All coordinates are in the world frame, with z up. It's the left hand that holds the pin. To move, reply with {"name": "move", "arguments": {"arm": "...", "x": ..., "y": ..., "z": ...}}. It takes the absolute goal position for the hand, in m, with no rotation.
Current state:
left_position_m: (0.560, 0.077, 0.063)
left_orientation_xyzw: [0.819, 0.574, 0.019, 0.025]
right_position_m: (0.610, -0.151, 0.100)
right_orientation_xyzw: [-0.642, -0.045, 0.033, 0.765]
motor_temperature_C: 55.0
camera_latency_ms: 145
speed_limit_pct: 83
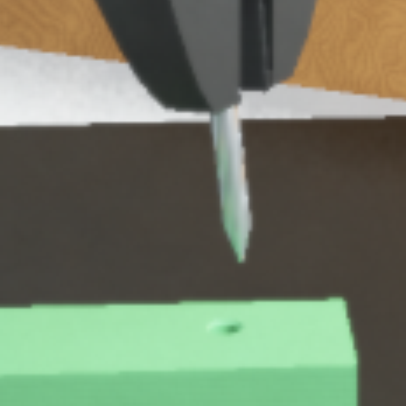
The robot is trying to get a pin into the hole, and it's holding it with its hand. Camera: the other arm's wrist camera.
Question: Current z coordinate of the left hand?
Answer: 0.063

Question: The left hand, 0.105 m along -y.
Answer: {"name": "move", "arguments": {"arm": "left", "x": 0.560, "y": -0.028, "z": 0.063}}
